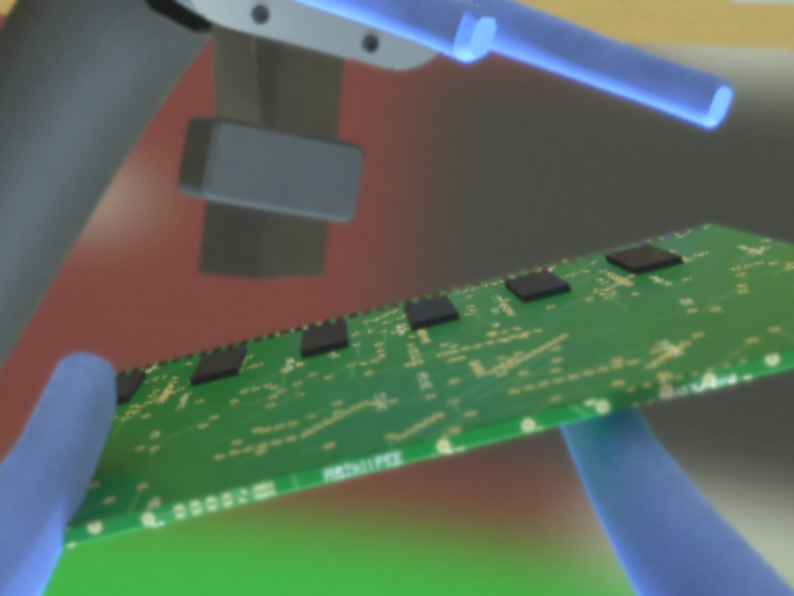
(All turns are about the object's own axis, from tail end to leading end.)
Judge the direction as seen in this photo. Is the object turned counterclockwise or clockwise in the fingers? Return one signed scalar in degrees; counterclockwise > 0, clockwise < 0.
13
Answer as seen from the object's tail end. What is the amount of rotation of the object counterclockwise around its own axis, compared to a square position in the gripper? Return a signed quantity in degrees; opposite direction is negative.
13
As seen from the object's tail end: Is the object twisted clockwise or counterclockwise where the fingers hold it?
counterclockwise
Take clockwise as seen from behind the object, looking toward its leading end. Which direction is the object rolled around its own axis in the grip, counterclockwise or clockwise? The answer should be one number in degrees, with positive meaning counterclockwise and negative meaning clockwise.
13
